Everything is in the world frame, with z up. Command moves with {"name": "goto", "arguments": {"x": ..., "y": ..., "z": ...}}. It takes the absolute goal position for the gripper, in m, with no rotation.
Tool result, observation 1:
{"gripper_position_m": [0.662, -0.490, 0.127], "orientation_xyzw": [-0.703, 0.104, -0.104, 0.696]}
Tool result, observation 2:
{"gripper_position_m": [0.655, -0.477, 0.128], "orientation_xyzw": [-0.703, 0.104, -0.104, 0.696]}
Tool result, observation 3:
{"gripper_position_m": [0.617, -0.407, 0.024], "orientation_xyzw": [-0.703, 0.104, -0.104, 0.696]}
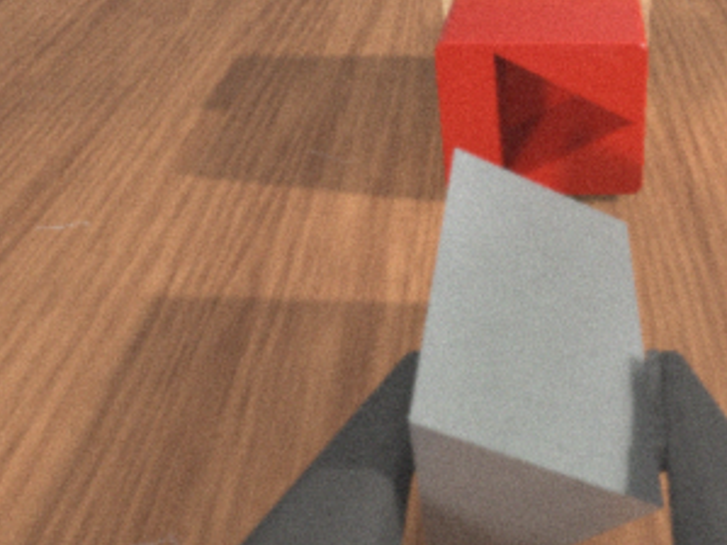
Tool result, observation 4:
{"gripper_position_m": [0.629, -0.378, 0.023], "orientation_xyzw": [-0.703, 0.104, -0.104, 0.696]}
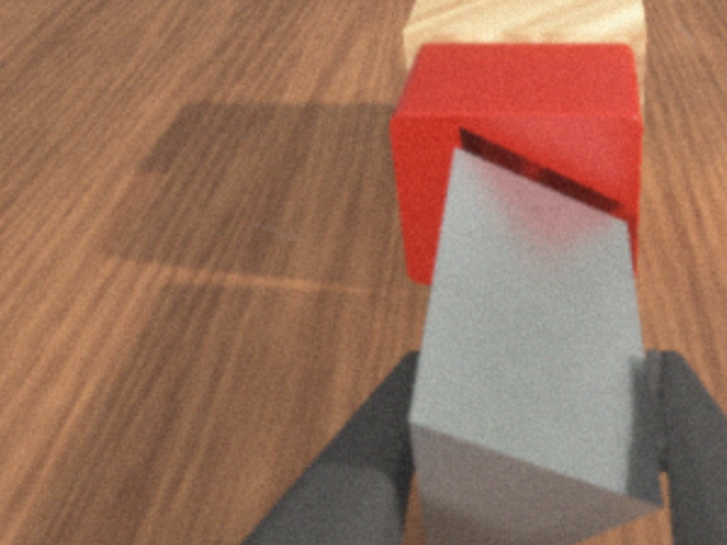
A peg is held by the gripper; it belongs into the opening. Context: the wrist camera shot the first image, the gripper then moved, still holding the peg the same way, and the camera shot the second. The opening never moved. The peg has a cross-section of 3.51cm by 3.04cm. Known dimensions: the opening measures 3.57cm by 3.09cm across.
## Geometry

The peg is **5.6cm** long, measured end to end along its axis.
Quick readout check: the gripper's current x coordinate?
0.629
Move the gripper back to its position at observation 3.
{"name": "goto", "arguments": {"x": 0.617, "y": -0.407, "z": 0.024}}
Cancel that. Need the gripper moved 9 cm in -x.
{"name": "goto", "arguments": {"x": 0.539, "y": -0.378, "z": 0.023}}
